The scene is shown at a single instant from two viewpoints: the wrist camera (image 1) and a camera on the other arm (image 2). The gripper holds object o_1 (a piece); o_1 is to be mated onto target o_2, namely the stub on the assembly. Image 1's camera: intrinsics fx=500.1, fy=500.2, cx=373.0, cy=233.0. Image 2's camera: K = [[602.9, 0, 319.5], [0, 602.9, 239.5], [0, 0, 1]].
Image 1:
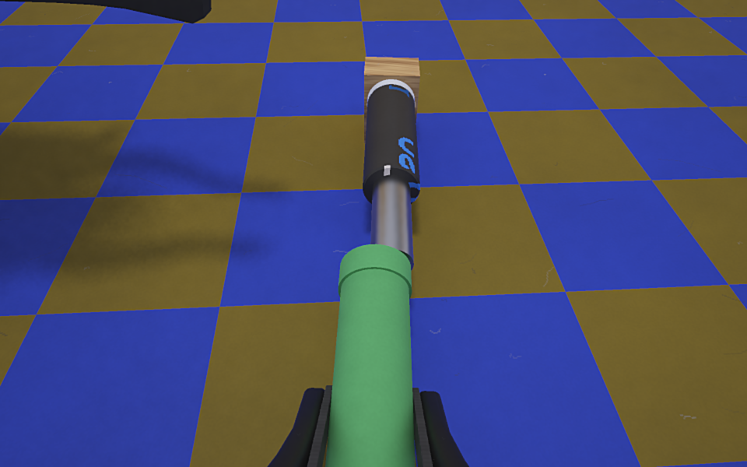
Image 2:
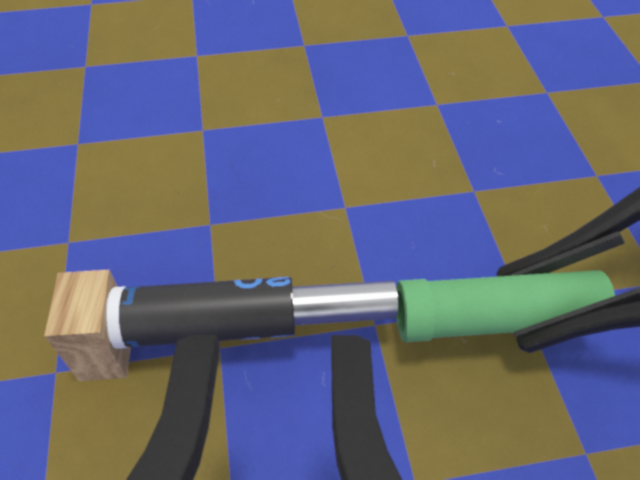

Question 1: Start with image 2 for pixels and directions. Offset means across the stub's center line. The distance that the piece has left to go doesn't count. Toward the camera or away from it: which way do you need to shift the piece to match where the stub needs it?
Away

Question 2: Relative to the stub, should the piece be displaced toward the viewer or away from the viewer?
Away from the viewer

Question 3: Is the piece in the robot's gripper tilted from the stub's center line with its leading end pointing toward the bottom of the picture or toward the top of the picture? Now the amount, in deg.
0°

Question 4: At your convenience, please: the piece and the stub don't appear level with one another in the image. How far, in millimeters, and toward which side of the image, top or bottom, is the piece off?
Toward the bottom, 4.1 mm
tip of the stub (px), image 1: (391, 264)
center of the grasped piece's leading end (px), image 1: (375, 268)
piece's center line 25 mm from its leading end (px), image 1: (373, 341)
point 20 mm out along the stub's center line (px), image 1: (392, 321)
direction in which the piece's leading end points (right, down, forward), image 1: [0.02, -0.70, 0.71]
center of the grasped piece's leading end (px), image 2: (400, 311)
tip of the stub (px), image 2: (394, 299)
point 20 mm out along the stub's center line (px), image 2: (452, 295)
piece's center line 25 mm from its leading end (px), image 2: (474, 306)
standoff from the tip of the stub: 1.5 mm
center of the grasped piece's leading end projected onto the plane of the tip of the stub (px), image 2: (396, 311)
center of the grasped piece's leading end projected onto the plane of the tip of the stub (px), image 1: (375, 264)

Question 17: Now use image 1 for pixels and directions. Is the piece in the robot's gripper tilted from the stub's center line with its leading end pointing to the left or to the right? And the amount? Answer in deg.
0°
